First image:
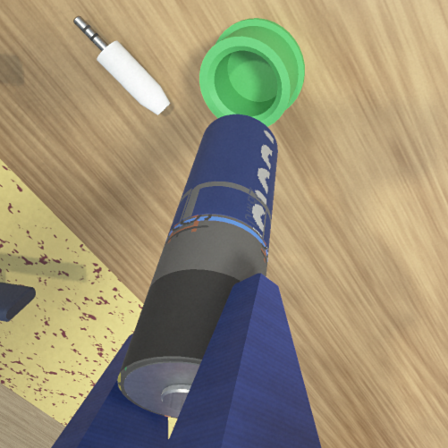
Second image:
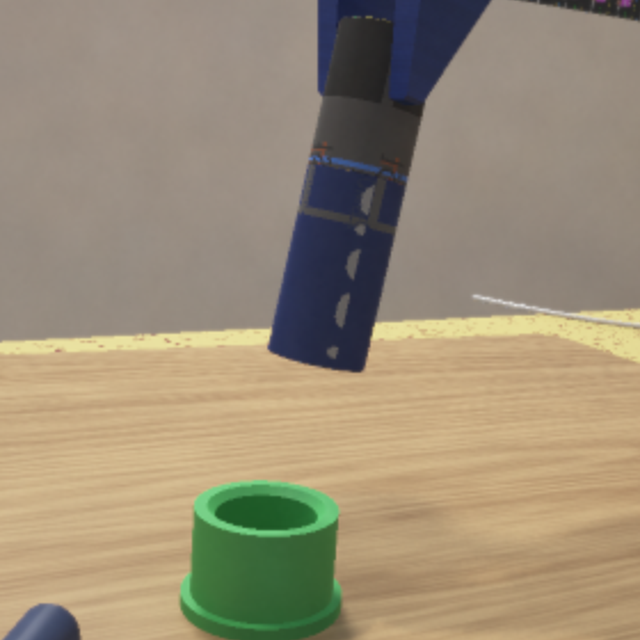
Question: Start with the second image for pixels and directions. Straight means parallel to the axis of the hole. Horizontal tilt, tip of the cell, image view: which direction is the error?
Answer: Left

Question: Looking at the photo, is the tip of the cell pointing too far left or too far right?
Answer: It's pointing too far left.

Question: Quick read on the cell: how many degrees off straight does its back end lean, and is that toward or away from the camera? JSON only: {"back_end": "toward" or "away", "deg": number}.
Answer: {"back_end": "away", "deg": 7}

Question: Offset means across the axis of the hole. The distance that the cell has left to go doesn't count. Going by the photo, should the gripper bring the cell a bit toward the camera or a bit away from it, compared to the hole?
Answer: A bit toward the camera, 5.4 mm.

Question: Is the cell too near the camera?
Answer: No

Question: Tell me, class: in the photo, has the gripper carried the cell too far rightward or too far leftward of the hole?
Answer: It has carried it too far rightward.

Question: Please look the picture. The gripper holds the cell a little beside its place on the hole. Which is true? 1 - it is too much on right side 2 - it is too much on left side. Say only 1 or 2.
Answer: 1
